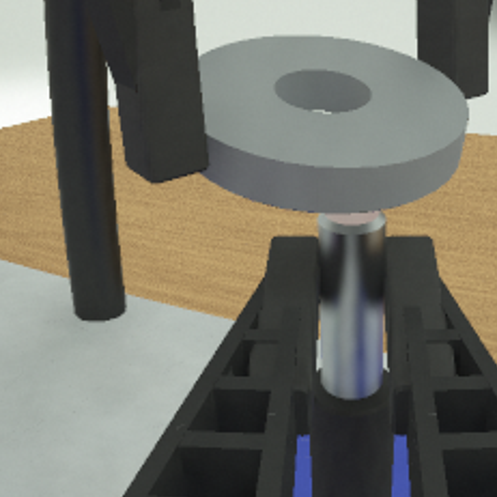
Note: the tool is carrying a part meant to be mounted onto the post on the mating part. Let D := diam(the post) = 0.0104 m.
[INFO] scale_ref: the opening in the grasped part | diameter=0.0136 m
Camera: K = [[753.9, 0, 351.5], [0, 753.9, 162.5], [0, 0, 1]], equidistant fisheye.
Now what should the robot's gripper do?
Tilt the part's tail end 6° left and 8° away from the camera, pivoting on its leading end. Shift the part 4.7 mm right and 1.3 mm away from the camera. Then guide it straight on.
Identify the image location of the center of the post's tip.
x=351, y=212
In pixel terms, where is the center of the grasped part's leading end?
x=318, y=132
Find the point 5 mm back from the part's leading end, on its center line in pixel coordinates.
x=321, y=100
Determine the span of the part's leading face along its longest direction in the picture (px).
286
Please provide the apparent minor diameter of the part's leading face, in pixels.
140
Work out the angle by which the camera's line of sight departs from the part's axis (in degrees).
61
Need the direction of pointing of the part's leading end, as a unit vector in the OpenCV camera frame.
[-0.11, 0.85, 0.51]
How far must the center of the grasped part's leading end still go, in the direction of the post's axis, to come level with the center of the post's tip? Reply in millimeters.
13.4 mm
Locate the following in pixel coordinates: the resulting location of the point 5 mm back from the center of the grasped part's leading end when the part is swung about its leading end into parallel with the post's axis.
x=318, y=98
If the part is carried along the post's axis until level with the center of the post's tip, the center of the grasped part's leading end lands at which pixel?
x=320, y=216
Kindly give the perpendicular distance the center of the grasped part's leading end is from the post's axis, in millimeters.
4.9
